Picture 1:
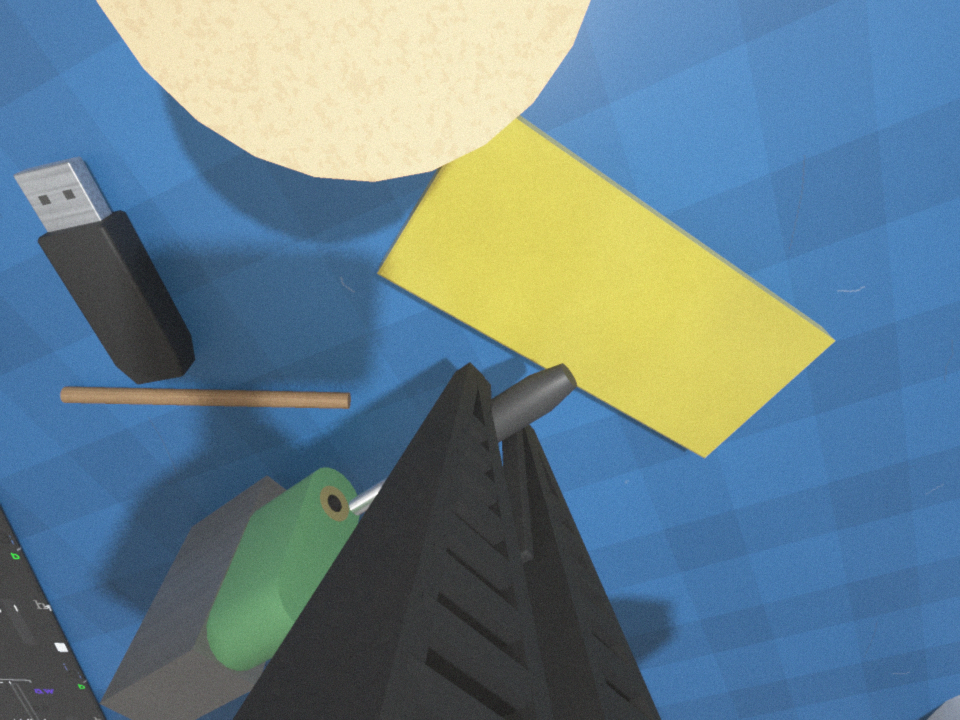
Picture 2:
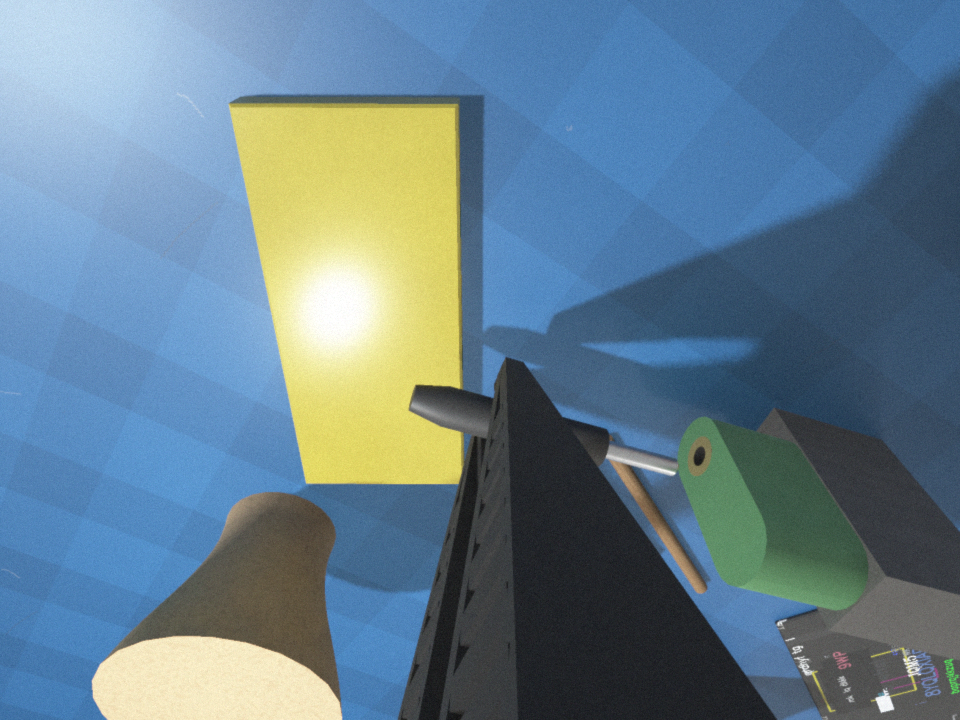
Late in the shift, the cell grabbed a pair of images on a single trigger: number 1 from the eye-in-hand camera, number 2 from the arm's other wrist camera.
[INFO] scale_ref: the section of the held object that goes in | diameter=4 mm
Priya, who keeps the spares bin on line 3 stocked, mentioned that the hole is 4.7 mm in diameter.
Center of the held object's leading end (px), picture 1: (353, 508)
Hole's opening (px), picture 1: (334, 503)
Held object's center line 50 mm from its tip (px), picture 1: (529, 399)
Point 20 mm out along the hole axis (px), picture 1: (395, 465)
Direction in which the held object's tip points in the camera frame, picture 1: [-0.78, 0.52, 0.34]
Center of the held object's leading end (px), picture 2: (675, 467)
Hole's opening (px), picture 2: (699, 456)
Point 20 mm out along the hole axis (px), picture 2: (620, 434)
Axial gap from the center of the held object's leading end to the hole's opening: 0.0082 m
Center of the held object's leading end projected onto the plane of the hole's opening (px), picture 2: (708, 476)
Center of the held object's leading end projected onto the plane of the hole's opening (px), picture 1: (328, 523)

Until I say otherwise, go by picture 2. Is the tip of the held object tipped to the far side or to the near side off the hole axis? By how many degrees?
0°

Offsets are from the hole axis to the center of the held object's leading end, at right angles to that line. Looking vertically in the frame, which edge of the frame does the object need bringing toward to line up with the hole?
The top edge

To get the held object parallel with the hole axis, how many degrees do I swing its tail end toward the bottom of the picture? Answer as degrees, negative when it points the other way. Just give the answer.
0

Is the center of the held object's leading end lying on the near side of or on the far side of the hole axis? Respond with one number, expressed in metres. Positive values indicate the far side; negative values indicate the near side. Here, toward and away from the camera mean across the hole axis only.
-0.0053

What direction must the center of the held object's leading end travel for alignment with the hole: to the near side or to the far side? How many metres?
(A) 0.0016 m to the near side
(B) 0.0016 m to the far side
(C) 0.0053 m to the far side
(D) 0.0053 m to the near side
C
